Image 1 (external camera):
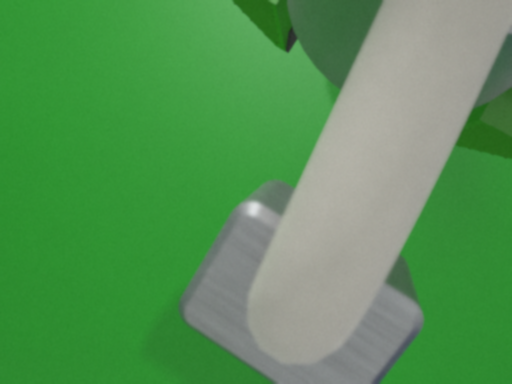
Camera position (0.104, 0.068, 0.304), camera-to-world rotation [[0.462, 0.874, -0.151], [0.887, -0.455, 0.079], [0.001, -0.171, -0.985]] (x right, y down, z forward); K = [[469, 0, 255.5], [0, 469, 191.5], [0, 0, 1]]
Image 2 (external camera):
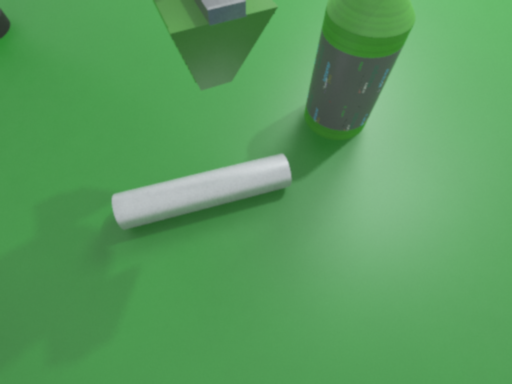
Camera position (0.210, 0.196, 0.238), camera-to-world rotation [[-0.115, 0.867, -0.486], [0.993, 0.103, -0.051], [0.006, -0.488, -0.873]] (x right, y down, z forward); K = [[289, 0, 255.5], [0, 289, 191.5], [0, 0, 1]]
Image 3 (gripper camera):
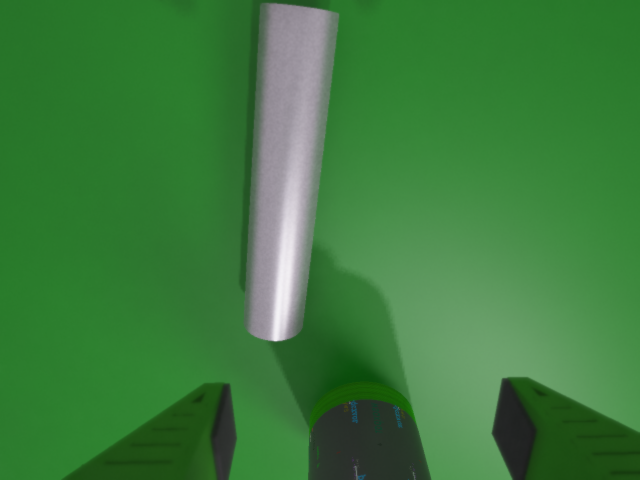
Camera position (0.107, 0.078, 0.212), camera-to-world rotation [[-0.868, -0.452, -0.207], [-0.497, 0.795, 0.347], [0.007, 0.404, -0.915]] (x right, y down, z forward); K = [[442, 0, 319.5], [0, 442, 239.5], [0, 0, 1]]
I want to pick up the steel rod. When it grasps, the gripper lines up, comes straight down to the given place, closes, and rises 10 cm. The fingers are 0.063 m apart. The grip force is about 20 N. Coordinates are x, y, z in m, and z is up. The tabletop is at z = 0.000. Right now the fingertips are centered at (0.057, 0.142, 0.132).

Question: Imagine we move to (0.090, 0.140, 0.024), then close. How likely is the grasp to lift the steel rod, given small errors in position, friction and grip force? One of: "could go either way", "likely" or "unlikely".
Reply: unlikely

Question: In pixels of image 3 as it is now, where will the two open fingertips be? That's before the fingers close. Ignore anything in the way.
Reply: (209, 196) and (350, 194)

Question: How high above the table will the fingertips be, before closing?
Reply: 0.024 m

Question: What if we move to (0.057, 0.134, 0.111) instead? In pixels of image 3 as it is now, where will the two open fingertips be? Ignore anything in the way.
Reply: (259, 334) and (488, 330)

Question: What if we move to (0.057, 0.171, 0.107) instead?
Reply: (207, 412) and (409, 408)

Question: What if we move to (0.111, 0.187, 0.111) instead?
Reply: (13, 391) and (228, 387)

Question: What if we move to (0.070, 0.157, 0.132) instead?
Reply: (160, 430) and (417, 425)

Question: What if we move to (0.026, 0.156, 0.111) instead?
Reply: (315, 429) and (520, 425)

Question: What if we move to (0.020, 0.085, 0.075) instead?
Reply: (439, 210) and (630, 206)
